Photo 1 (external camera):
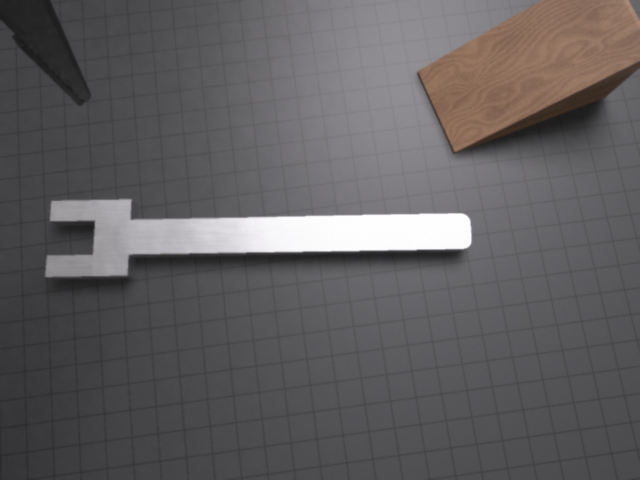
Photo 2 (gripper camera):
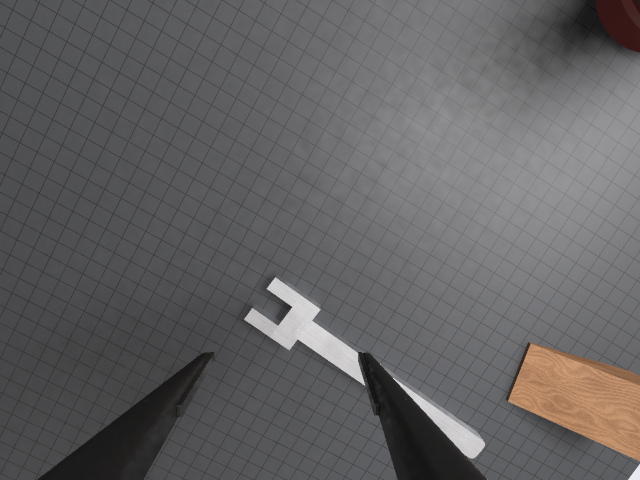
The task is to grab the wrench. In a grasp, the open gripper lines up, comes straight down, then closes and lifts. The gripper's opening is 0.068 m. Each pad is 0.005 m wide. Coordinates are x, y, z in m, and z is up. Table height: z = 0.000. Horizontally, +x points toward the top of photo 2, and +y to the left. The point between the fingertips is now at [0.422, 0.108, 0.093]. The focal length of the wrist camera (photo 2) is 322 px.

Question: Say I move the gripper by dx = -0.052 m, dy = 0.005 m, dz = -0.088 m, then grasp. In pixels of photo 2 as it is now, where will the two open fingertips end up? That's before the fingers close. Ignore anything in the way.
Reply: [244, 365] and [333, 364]

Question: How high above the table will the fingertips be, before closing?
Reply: 0.006 m

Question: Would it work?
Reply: No

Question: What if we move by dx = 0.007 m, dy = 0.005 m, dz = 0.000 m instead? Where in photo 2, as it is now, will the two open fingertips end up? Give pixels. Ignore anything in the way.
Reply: [203, 342] and [347, 342]

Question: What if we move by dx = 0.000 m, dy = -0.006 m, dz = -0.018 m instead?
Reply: [236, 339] and [364, 339]

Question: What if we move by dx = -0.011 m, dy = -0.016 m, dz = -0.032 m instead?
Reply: [260, 347] and [376, 347]

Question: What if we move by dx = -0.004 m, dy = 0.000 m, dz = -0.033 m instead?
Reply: [231, 335] and [349, 335]

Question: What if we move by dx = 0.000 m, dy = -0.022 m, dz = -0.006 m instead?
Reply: [263, 349] and [400, 349]

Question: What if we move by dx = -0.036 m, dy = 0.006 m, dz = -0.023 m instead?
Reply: [217, 397] and [339, 396]
